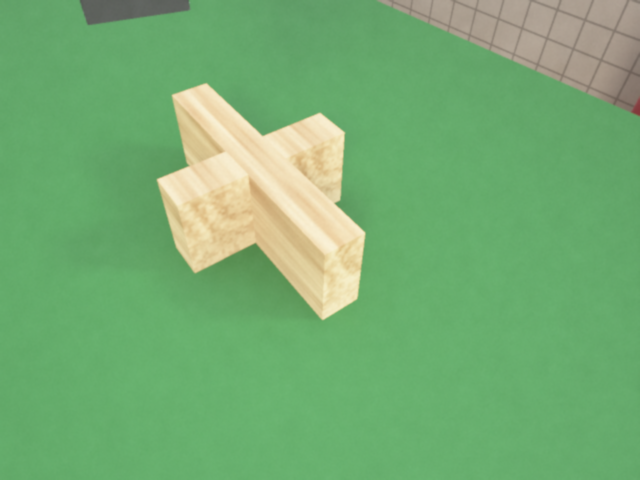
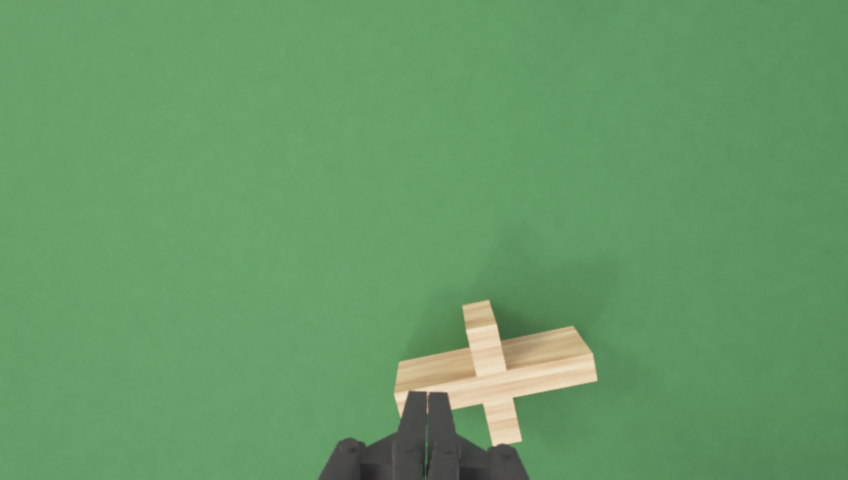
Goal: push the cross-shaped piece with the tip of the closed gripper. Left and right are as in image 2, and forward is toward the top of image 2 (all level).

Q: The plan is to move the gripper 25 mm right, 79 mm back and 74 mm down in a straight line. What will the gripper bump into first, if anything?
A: Nothing
